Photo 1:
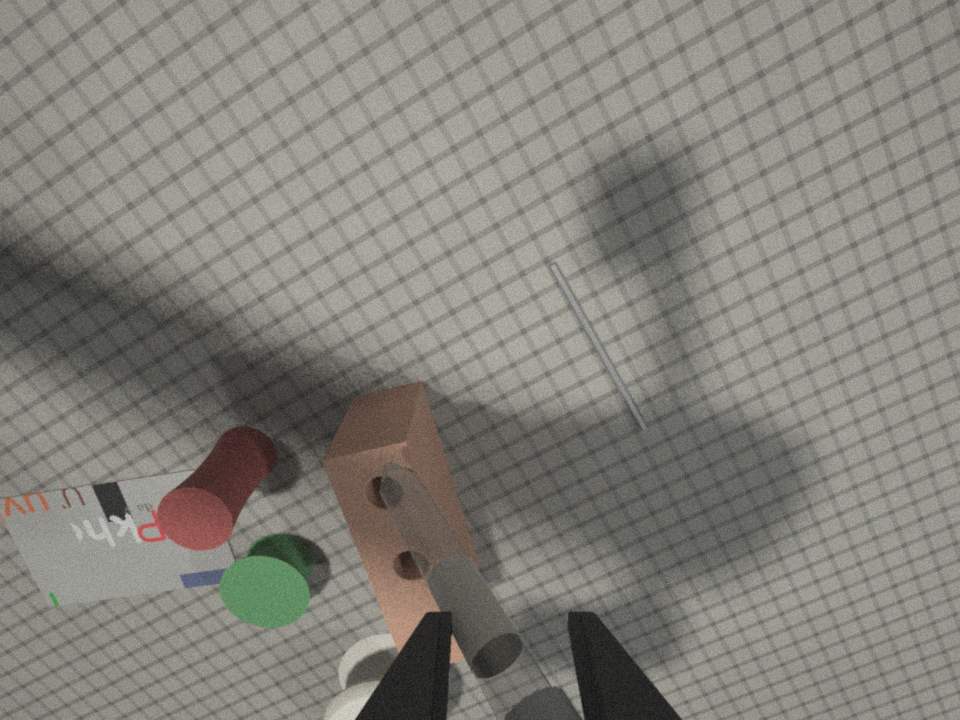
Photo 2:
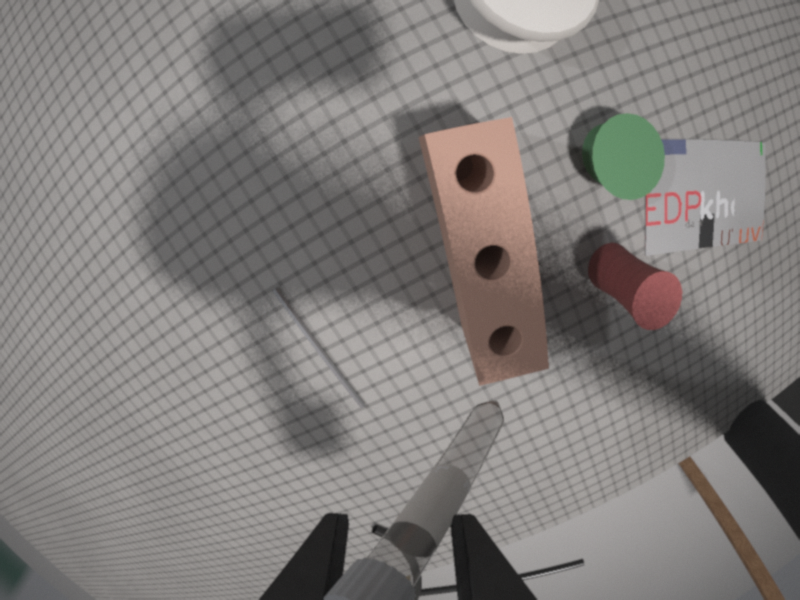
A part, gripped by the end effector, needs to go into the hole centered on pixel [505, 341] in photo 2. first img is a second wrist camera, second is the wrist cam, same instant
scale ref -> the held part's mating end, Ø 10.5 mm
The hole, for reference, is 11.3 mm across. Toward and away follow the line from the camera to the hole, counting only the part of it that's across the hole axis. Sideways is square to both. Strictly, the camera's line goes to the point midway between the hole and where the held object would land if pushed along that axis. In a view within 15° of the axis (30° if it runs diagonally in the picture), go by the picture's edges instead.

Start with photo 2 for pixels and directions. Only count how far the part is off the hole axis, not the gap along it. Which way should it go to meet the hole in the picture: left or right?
Right
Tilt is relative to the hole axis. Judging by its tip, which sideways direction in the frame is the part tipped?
Right
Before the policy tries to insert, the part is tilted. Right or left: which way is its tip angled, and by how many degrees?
Right, 21 degrees
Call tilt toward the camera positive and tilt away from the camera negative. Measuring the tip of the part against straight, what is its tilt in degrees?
-17°
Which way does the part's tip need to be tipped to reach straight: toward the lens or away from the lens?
Toward the lens, by 17°.
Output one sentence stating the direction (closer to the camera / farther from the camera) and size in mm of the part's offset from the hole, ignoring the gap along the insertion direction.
The part is 13.2 mm farther from the camera.
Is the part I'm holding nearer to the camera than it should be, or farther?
It's farther than it should be.
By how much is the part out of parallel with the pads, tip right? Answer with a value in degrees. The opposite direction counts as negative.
26
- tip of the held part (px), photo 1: (388,465)
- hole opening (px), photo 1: (383,493)
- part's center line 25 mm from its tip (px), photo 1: (421,524)
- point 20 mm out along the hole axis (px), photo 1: (371,535)
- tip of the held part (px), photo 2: (495,403)
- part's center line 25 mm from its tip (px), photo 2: (471,444)
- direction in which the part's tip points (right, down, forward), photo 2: [0.45, -0.24, 0.86]
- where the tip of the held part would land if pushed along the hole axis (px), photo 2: (488,383)
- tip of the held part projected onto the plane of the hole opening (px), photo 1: (394,444)
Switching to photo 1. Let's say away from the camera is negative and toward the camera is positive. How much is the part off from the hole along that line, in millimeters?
+17.0 mm
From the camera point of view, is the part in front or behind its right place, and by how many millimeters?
In front, 17.0 mm
